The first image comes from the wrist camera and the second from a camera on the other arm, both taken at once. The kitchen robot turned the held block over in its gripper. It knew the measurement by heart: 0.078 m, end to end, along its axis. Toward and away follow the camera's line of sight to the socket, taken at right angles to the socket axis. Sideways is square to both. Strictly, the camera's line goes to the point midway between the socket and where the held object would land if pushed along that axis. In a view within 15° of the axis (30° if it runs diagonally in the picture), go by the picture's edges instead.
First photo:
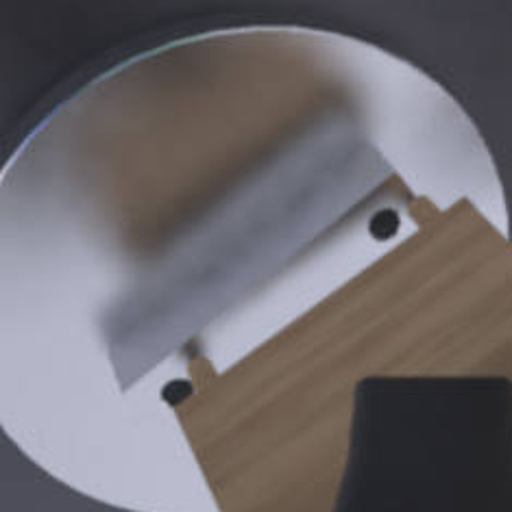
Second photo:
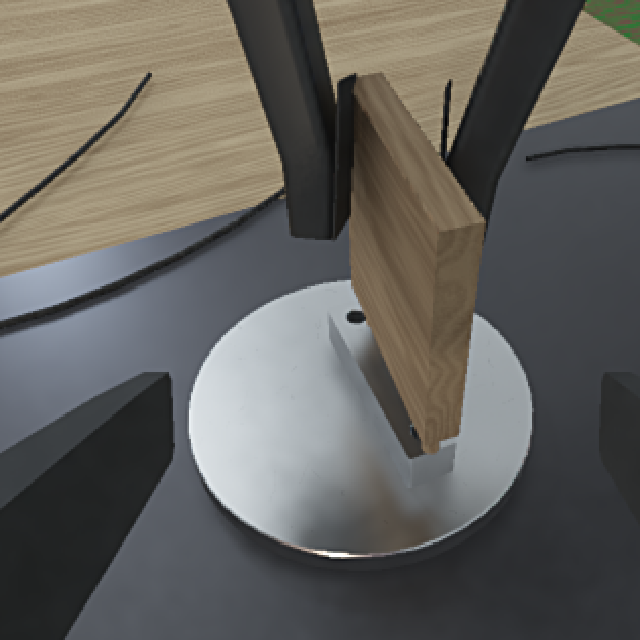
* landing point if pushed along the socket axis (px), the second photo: (399, 384)
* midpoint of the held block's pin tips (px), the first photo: (308, 286)
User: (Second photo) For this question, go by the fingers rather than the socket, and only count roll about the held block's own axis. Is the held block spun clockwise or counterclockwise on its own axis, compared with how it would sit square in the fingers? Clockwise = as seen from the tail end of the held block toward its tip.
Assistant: counterclockwise
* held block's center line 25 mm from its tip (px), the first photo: (364, 368)
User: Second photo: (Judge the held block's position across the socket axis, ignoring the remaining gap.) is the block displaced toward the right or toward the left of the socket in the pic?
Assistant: toward the right
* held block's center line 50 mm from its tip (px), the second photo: (403, 243)
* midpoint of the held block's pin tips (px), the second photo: (399, 381)
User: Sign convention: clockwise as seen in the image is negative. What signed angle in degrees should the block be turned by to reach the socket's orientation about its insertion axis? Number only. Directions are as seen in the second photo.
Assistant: 4.5
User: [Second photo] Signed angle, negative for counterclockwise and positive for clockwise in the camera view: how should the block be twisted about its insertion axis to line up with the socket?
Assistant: -4.5°
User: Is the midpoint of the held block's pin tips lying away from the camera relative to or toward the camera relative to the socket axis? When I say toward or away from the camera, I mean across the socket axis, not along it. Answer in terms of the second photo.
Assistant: toward
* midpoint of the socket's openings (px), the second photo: (386, 369)
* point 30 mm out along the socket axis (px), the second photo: (387, 290)
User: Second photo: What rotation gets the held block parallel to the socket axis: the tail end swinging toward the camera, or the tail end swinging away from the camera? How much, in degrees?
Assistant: away, 1.6°
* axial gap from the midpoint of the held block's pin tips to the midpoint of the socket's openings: 1 mm
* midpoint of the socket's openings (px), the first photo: (280, 310)
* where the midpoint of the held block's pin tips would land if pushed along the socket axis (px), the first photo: (305, 282)
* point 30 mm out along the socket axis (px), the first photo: (339, 414)
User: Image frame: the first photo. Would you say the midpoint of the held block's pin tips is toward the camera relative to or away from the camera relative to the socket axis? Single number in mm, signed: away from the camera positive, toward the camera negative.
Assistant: -2
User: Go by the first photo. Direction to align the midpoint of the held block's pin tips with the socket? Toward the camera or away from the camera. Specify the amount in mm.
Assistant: away, 2 mm
